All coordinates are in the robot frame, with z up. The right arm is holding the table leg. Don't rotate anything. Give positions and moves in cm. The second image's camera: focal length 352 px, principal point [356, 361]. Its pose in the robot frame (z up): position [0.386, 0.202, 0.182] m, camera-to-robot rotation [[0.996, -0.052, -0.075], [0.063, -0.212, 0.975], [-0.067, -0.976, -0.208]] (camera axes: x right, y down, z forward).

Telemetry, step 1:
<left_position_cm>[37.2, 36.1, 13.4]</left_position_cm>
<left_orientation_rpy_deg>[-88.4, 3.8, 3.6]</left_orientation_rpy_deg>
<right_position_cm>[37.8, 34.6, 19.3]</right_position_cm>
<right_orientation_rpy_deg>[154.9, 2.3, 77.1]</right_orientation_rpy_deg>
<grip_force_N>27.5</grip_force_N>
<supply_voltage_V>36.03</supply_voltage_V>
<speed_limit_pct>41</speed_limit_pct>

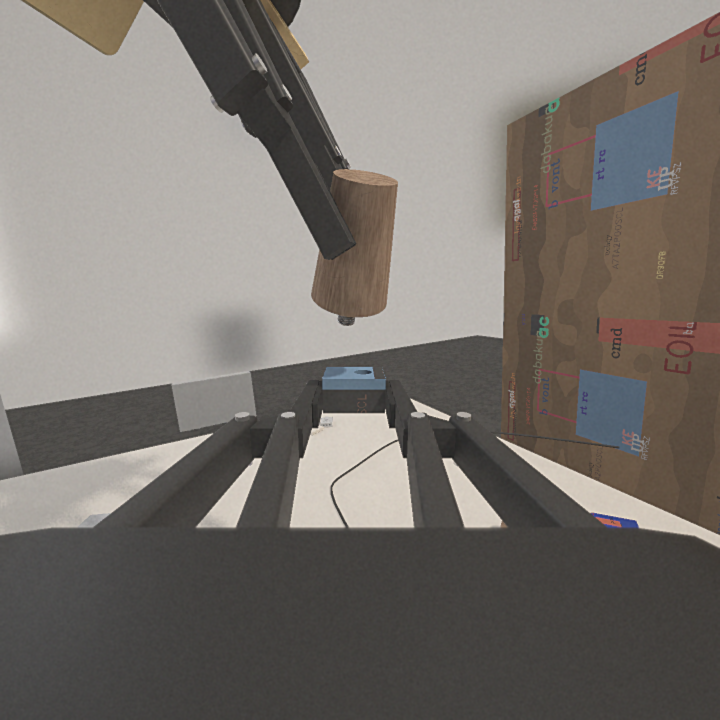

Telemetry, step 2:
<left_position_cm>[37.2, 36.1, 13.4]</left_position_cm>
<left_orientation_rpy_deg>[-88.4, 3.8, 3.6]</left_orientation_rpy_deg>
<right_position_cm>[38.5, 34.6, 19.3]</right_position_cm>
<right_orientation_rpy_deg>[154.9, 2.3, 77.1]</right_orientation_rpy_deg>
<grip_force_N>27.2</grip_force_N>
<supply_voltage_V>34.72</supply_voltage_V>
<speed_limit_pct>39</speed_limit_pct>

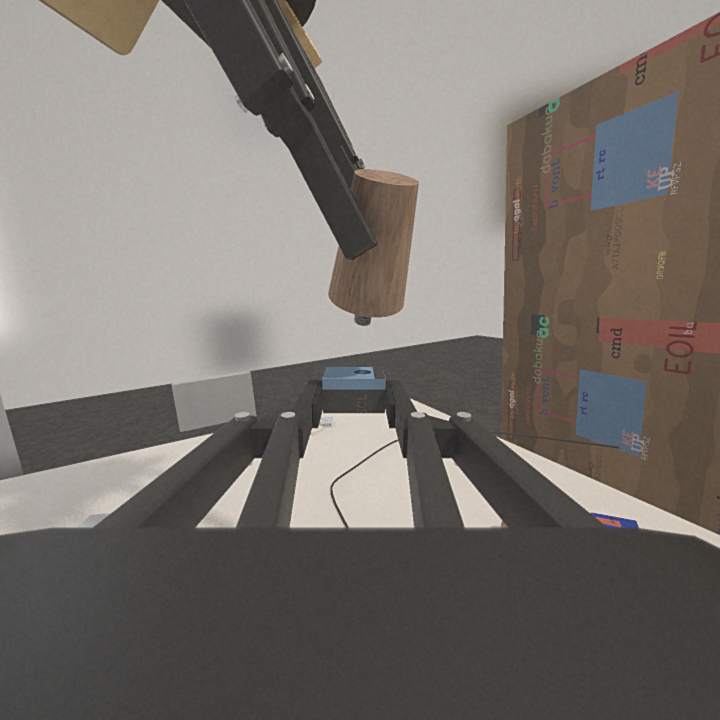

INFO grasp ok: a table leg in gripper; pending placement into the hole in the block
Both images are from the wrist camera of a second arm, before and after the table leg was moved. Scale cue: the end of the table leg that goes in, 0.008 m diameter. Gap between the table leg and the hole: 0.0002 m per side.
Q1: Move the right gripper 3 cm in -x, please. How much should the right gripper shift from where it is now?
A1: [-3.0, 0.0, 0.0]
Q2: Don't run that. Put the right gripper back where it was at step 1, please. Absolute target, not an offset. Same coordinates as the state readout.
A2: [37.8, 34.6, 19.3]
